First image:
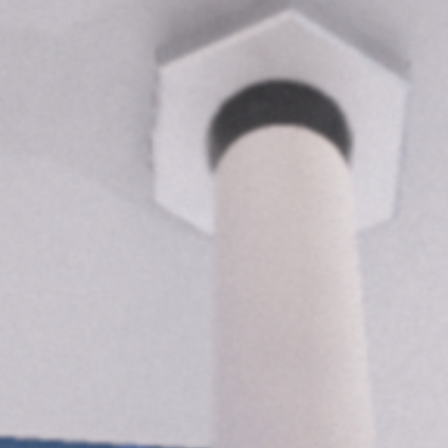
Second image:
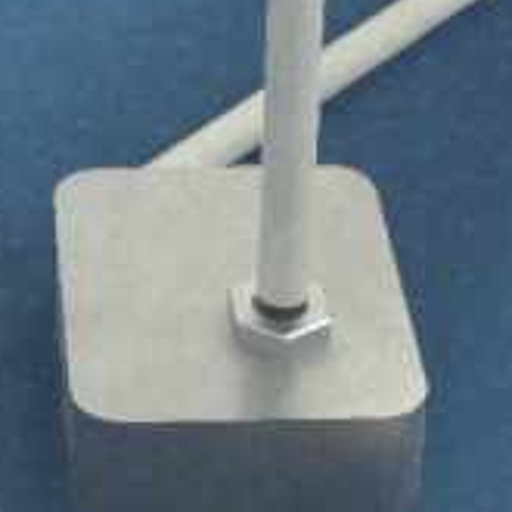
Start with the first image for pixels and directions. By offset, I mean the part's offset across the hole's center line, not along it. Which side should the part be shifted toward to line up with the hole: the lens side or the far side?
the lens side
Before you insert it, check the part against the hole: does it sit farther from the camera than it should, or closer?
Farther
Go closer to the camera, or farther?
Closer.
